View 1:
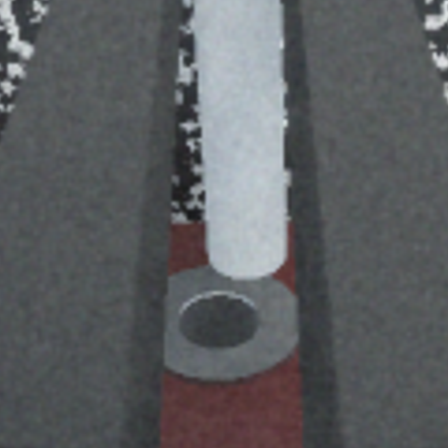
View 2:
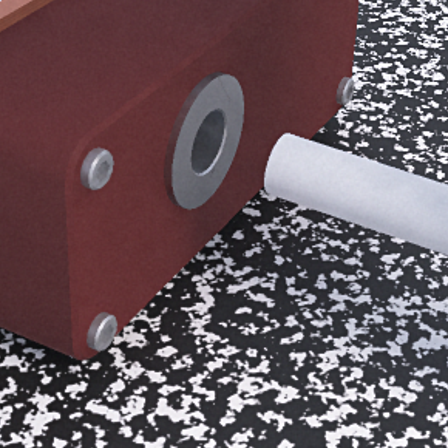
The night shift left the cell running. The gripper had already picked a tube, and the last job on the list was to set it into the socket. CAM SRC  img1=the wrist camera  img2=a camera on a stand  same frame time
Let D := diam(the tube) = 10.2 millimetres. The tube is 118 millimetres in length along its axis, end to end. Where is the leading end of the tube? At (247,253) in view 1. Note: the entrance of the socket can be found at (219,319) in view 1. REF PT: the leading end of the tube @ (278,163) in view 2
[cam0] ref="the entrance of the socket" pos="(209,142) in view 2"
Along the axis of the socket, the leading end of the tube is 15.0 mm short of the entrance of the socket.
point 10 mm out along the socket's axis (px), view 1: (217,266)
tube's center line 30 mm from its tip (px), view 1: (239,59)
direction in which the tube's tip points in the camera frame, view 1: [0.04, 0.91, 0.41]
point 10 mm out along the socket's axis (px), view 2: (262,159)
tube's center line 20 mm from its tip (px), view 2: (394,202)
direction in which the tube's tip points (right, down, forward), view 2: [-0.91, -0.29, 0.30]
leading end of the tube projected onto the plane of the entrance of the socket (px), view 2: (197,136)
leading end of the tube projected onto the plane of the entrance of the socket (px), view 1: (247,335)

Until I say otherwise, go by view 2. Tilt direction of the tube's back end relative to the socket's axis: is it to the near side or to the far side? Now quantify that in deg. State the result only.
far side, 2 degrees

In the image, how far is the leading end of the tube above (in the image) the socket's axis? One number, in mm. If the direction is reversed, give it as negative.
+0.3

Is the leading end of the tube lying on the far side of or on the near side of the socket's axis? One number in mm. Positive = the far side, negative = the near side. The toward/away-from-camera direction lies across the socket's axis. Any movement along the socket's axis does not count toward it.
-5.1

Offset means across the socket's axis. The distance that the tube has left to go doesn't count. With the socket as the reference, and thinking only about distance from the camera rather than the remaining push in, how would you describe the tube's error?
Closer to the camera than the target

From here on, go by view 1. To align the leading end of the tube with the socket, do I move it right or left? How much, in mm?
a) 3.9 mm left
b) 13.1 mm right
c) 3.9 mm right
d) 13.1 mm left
a
